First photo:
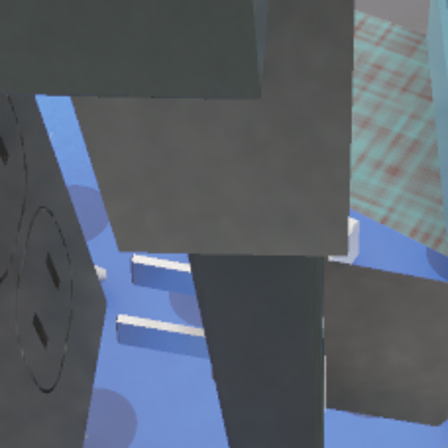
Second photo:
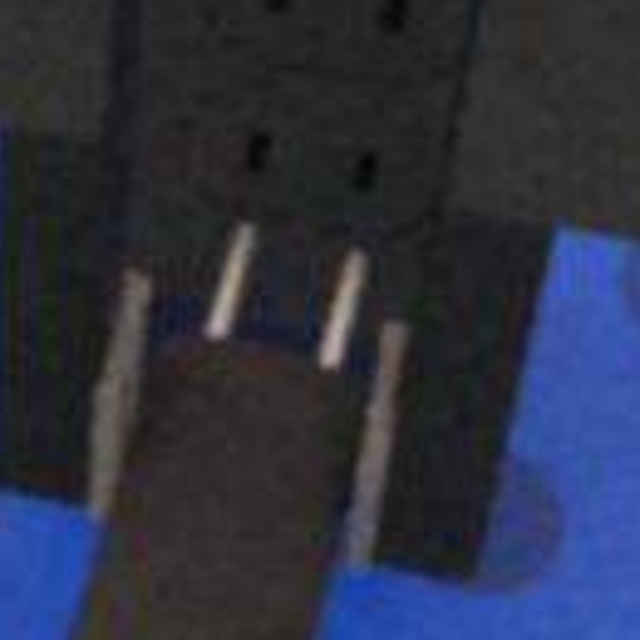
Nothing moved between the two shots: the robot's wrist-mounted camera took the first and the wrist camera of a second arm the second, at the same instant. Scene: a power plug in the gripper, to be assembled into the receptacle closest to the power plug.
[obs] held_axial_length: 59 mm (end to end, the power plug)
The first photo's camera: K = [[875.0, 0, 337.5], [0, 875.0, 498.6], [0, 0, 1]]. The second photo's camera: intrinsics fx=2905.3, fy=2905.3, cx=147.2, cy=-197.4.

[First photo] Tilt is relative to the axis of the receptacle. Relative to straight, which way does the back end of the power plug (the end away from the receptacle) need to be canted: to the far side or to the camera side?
Camera side
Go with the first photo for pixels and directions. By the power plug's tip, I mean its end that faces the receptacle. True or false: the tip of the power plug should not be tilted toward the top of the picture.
True
